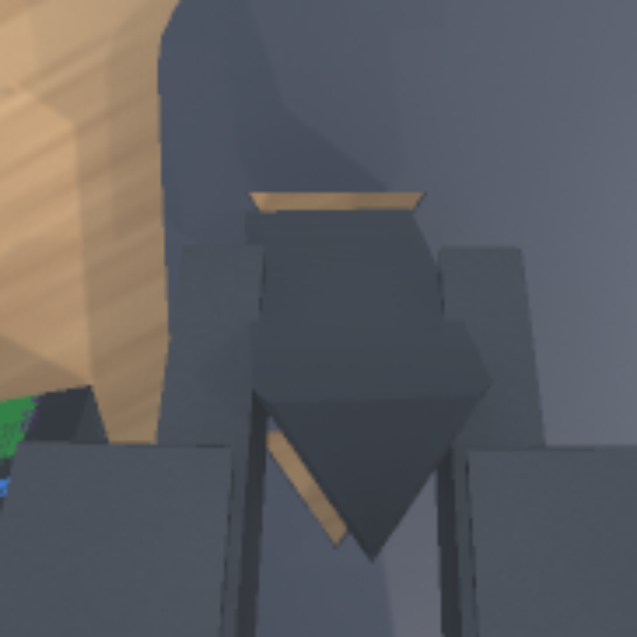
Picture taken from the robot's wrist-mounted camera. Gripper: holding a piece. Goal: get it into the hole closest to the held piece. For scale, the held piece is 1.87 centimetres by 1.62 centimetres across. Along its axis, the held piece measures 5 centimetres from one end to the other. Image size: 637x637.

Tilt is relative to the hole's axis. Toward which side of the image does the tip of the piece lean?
Left
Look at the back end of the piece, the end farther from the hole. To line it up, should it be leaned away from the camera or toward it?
Away
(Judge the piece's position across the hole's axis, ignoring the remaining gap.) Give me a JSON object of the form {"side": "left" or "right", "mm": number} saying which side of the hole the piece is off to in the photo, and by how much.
{"side": "left", "mm": 1}
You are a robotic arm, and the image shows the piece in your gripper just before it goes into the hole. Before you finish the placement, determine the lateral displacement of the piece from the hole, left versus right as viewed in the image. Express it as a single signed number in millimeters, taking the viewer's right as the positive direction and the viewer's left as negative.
-1 mm
